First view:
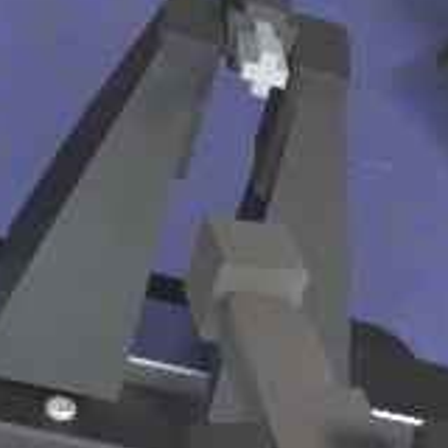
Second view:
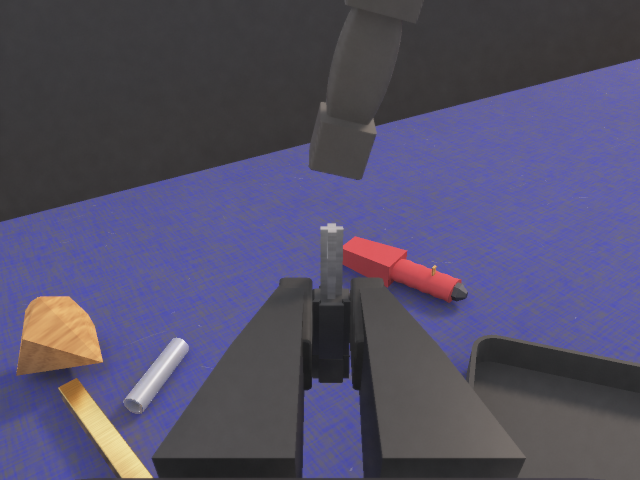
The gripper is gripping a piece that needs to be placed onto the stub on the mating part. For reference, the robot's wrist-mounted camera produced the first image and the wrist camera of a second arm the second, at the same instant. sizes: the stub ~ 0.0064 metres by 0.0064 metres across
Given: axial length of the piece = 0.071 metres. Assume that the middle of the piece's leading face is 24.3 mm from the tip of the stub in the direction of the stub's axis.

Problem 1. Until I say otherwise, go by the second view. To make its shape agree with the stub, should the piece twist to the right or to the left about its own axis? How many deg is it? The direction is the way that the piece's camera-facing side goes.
1 degree left
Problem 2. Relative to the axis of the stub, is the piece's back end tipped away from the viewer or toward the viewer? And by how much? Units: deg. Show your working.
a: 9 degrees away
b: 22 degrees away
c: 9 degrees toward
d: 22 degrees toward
If it were straight, the piece would be seen about 74° from end-on
It's seen about 65° from end-on
Its back end leans 74 - 65 = 9° toward the viewer, so its leading end points away from the viewer
Final answer: c
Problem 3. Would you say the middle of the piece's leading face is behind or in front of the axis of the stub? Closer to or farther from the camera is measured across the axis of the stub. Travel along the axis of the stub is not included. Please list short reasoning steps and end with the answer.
The second view: leading end at [334, 163], stub at [331, 227]
The first view: leading end at [235, 257], stub at [264, 75]
Let g be the gap along the axis, d the offset away from the second view's camera, and s the offset to the right in the second view
s ≈ 0.5 mm
In the second view it looks 14.7 mm out along the axis: 0.92 g + 0.39 d = 14.7
In the first view it looks 23.0 mm out along the axis: 0.25 g - 0.86 d + 0.44 s = 23.0
Solving: g = 24.2 mm, d = -19.4 mm
Final answer: in front
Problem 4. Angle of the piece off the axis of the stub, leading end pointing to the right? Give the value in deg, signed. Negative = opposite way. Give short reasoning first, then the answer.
Leading end at [334, 163]
30 mm back along its center line: [373, 28]
If it were straight, that would be at [336, 20]
The difference has a component of 36.4 px to the right
At about 5.0 px/mm, that's 36.4 / 5.0 = 7.3 mm
Its back end leans asin(7.3 / 30) = 14° that way, so its leading end points to the left
Final answer: -14
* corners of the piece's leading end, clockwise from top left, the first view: [203, 215], [289, 224], [265, 298], [181, 290]
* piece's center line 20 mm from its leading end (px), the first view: [270, 347]
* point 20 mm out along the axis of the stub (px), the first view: [271, 112]
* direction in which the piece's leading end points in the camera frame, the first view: [-0.24, -0.60, 0.77]
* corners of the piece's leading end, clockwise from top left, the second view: [309, 146], [358, 157], [361, 181], [308, 169]
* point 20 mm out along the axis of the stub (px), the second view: [332, 158]
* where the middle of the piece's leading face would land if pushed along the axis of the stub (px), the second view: [333, 258]
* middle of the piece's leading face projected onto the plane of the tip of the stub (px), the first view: [230, 198]
